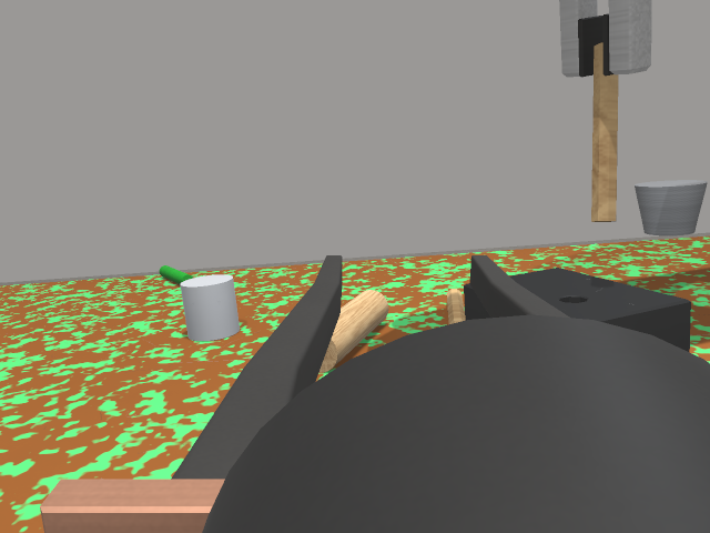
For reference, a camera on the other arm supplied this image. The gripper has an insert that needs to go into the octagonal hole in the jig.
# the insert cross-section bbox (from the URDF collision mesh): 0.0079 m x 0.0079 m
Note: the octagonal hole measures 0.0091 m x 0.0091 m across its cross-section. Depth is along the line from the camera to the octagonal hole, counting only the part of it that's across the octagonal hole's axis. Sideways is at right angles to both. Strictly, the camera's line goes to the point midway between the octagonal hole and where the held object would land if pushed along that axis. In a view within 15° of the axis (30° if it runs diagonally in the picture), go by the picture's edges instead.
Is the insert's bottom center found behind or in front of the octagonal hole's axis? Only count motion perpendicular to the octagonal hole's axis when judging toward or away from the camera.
behind

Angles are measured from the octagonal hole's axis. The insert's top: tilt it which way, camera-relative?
Toward the camera.

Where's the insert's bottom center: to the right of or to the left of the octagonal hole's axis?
right

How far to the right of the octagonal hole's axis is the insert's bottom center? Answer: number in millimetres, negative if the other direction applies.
10.2

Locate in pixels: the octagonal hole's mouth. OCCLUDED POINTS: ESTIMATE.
[573, 299]

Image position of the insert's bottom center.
[603, 221]

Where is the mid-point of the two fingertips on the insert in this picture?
[603, 74]

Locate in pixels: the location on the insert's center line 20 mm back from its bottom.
[604, 164]

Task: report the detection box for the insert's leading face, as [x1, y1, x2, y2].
[591, 220, 616, 222]

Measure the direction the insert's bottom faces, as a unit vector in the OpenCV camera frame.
[0.00, 1.00, 0.02]

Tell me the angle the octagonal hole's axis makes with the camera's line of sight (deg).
75

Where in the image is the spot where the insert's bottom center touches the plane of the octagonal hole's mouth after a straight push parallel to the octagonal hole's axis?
[603, 292]
